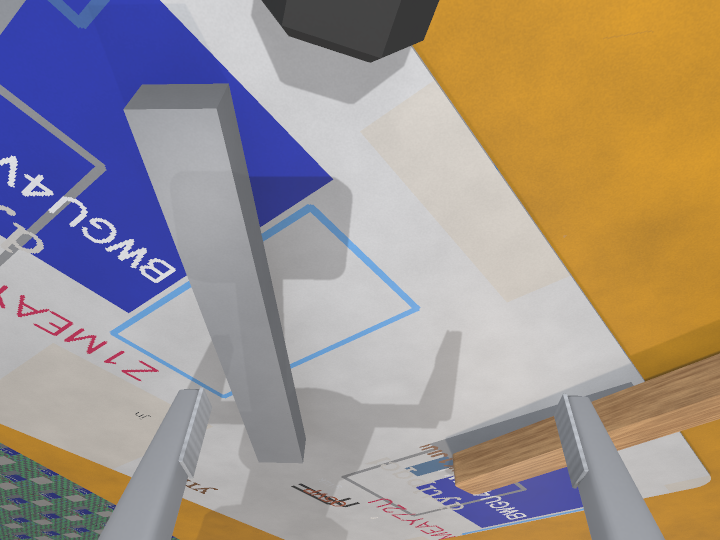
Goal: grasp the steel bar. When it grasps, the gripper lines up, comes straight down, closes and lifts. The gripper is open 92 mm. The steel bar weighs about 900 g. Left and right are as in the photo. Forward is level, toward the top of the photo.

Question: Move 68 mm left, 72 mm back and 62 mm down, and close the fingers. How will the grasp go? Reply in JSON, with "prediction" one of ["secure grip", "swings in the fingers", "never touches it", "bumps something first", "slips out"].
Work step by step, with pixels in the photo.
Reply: Open fingertips: (126, 356) and (327, 359)
Their height above the table: 24 mm
Way in: clear.
Between the pads: nothing. They close 7 mm short of it.
Answer: {"prediction": "never touches it"}
